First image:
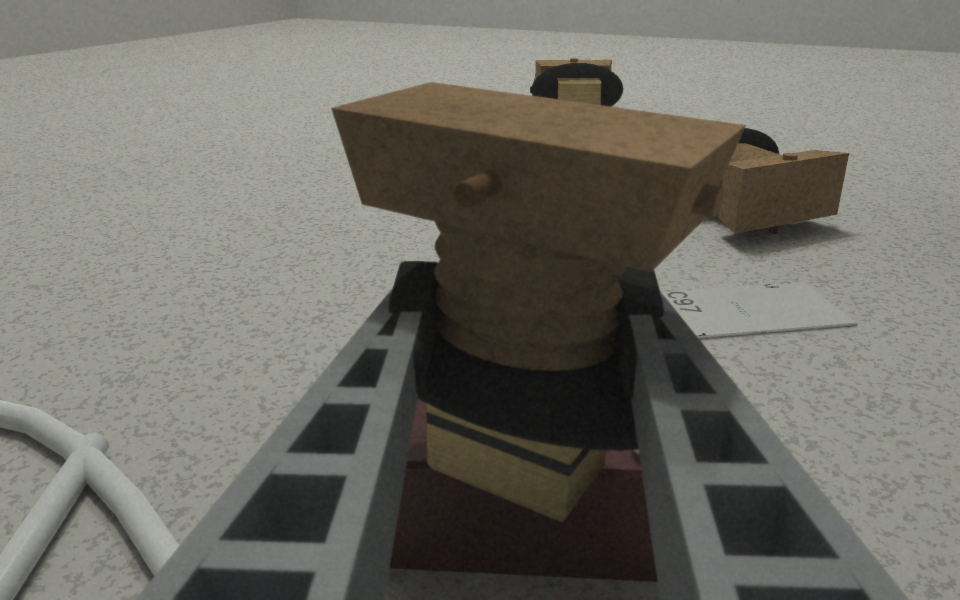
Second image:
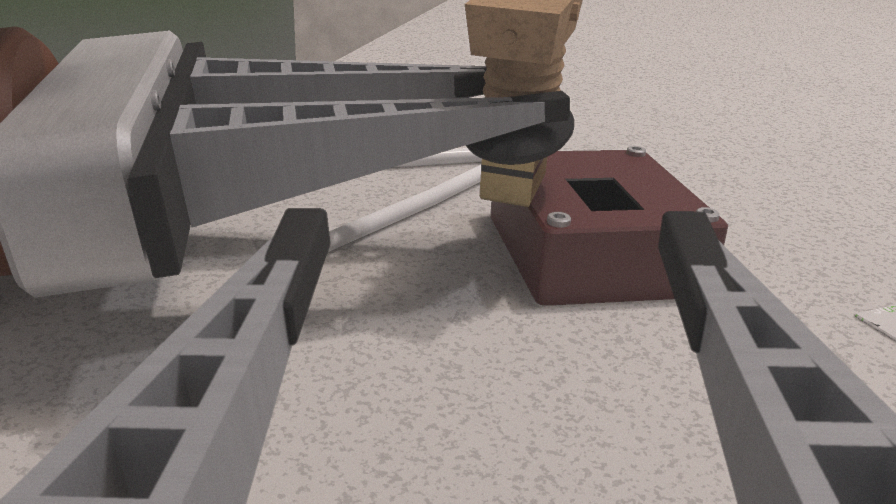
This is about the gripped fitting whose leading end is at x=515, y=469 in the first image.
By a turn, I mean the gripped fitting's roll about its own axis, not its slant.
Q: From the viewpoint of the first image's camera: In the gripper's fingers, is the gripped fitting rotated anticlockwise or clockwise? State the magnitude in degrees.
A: clockwise, 27°
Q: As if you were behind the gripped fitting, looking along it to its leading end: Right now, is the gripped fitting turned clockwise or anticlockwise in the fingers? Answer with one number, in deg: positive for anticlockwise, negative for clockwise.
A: -27
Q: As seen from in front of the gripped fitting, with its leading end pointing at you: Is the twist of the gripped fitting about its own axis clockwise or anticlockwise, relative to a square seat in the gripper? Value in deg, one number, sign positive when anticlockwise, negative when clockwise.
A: 27
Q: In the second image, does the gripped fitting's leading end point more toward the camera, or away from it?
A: away
